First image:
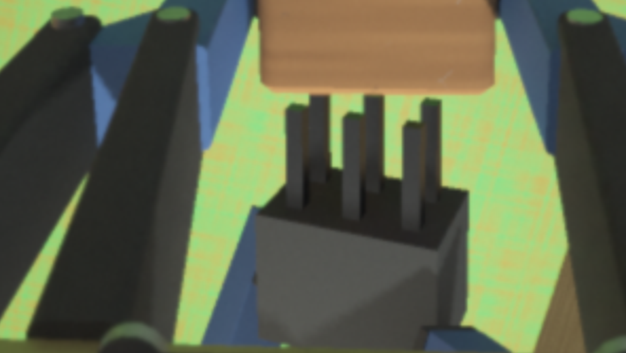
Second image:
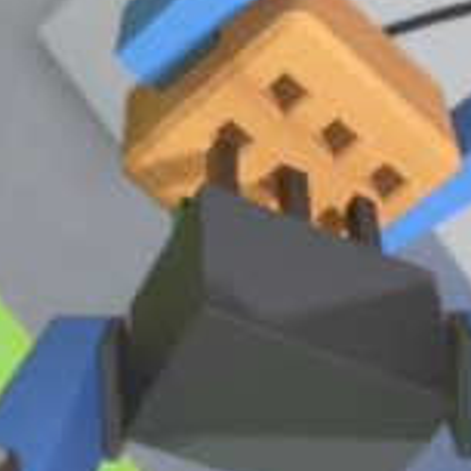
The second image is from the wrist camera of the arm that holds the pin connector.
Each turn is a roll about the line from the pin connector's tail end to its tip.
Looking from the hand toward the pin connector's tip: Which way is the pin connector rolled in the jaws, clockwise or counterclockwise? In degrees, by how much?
29 degrees clockwise
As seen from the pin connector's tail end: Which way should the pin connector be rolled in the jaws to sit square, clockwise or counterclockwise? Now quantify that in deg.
29 degrees counterclockwise
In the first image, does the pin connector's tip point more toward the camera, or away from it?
toward
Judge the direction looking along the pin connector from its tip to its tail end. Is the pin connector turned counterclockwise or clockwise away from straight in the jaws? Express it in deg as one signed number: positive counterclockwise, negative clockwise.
+29
